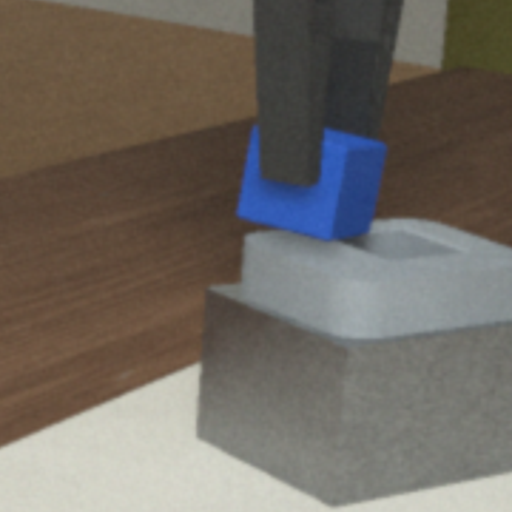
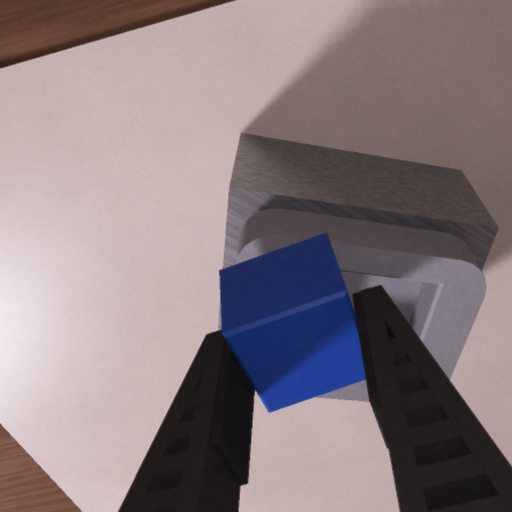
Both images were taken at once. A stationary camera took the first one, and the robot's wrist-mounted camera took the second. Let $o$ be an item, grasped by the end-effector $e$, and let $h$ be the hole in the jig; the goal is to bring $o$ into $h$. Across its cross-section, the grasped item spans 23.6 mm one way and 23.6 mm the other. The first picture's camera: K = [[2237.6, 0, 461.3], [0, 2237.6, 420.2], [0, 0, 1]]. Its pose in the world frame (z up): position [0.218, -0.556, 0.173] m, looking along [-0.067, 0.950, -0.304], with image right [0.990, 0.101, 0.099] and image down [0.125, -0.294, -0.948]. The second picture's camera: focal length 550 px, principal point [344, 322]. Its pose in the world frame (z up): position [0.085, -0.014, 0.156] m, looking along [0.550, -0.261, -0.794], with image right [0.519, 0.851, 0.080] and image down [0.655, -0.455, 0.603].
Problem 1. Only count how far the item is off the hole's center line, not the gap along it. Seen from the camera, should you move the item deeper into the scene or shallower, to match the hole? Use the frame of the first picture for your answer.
Deeper
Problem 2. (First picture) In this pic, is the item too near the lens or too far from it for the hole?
Too near
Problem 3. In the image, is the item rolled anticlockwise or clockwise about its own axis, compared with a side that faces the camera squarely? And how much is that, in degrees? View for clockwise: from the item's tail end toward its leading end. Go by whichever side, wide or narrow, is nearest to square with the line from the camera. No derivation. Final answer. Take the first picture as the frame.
23° clockwise
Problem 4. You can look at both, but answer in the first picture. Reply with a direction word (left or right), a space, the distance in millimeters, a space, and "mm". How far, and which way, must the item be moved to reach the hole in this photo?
right 22.0 mm
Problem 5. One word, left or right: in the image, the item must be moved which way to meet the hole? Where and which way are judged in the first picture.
right
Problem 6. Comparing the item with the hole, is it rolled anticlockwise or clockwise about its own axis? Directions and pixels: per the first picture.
Anticlockwise
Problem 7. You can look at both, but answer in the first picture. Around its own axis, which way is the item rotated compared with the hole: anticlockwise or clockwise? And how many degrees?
27° anticlockwise
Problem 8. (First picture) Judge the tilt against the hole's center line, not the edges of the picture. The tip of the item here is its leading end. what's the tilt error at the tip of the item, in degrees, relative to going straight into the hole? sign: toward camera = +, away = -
+4°
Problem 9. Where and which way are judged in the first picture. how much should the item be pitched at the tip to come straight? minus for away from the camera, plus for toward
-4°
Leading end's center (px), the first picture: [304, 226]
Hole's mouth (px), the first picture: [397, 243]
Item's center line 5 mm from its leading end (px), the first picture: [308, 205]
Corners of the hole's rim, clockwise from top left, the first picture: [324, 234], [403, 227], [470, 251], [390, 260]
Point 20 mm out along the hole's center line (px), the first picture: [404, 159]
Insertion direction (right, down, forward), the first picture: [-0.10, 0.95, 0.30]
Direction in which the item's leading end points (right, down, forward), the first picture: [-0.20, 0.95, 0.23]
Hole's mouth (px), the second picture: [376, 321]
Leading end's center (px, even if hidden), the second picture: [291, 292]
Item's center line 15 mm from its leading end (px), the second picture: [300, 335]
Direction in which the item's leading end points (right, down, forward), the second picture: [-0.20, -0.62, 0.76]
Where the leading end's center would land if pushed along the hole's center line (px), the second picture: [291, 282]
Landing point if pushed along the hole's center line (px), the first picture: [302, 242]
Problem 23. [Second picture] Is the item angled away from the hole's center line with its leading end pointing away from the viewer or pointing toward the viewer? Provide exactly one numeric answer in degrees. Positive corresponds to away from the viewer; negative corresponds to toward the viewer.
-3
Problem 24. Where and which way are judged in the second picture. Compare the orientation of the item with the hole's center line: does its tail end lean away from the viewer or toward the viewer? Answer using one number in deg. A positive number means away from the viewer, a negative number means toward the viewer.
3
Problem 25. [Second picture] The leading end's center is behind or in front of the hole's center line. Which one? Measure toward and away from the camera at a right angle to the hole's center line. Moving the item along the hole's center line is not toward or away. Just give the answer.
In front
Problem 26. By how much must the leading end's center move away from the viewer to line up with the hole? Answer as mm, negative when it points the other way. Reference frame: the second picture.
13.9
